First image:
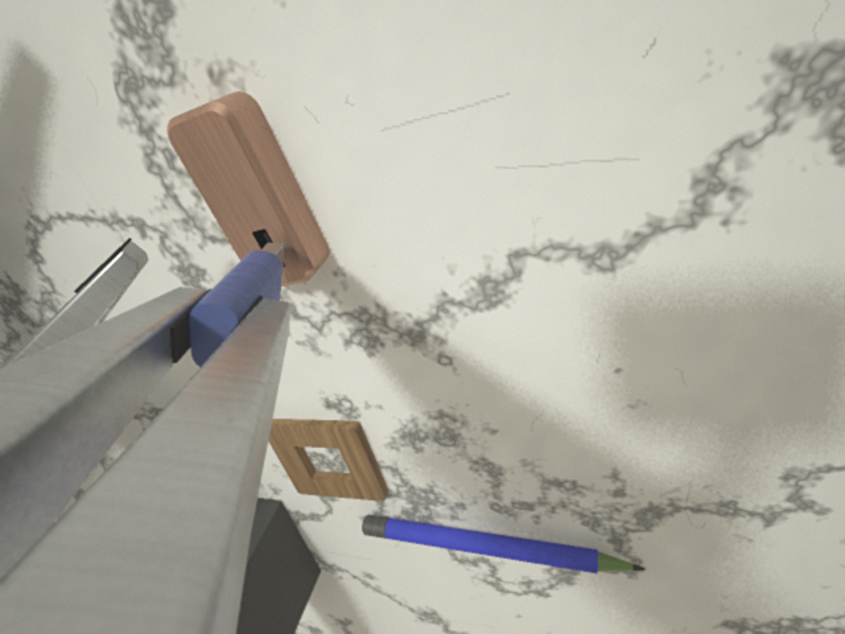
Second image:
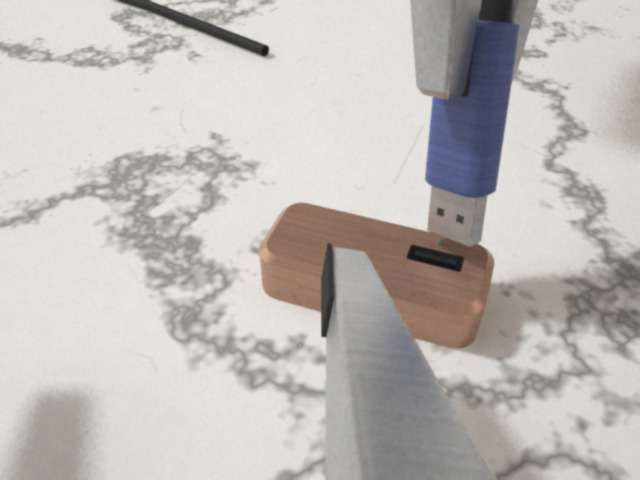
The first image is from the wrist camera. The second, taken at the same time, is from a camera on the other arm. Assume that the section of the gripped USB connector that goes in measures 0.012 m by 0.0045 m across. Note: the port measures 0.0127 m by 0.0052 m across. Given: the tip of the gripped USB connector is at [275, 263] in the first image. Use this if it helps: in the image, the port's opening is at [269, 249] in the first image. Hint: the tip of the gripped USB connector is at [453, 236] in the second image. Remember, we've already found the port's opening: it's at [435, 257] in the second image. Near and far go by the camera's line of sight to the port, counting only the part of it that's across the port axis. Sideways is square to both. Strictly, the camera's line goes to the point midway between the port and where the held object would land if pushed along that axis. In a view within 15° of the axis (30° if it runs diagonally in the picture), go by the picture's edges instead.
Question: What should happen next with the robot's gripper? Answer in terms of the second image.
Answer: Tilt the gripped USB connector's rear end 4° right and 18° closer to the camera, pivoting on its leading end. Roll it 28° counterclockwise, as seen from its rear end. Shift the gripped USB connector 3.0 mm left and 3.3 mm closer to the camera. Then push it straight in.
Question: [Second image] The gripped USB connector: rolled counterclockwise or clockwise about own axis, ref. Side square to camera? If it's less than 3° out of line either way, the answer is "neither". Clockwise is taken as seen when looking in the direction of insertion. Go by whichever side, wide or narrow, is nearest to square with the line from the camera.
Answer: Clockwise
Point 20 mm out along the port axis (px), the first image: [230, 285]
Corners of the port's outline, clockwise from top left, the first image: [251, 232], [265, 228], [286, 266], [272, 269]
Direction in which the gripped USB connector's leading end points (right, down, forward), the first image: [0.00, -0.43, 0.91]
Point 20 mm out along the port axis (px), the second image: [448, 189]
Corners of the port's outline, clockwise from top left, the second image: [410, 244], [464, 257], [460, 272], [405, 258]
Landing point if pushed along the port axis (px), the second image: [450, 250]
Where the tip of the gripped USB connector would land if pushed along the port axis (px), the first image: [283, 255]
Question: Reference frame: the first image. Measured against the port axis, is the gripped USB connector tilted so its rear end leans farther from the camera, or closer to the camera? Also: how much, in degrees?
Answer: Closer, 18°
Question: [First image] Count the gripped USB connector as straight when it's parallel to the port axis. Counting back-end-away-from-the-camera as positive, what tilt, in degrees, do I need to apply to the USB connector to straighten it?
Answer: 18 degrees
